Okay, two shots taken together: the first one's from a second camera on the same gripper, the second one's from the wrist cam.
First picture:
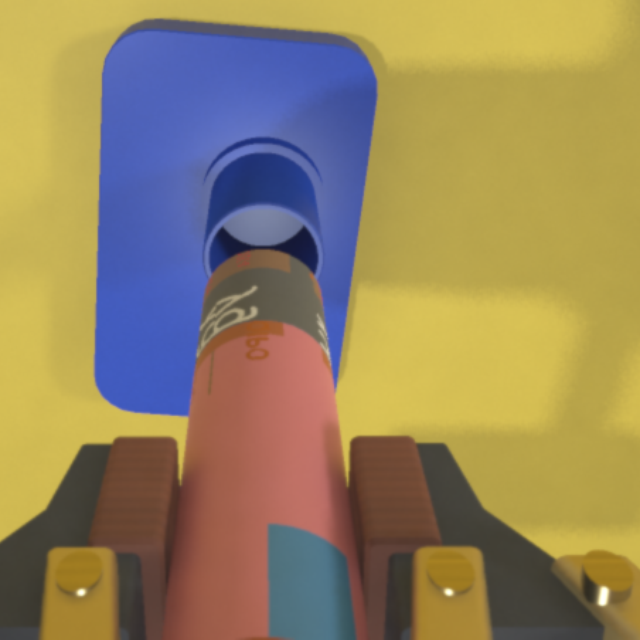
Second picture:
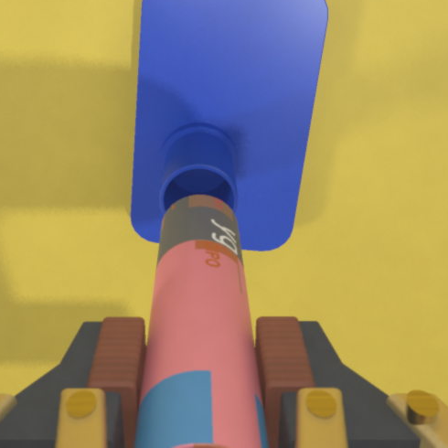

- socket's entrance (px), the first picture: (263, 258)
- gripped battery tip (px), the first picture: (262, 301)
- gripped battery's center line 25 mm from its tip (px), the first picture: (263, 396)
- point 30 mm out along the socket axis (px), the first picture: (264, 354)
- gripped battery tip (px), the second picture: (199, 228)
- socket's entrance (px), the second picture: (198, 200)
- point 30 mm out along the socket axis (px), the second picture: (199, 262)
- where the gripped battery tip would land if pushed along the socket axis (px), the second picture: (199, 200)
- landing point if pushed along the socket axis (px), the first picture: (262, 258)
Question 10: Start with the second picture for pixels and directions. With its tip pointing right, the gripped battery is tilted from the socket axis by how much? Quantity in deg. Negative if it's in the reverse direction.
0
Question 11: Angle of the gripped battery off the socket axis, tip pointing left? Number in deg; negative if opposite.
0
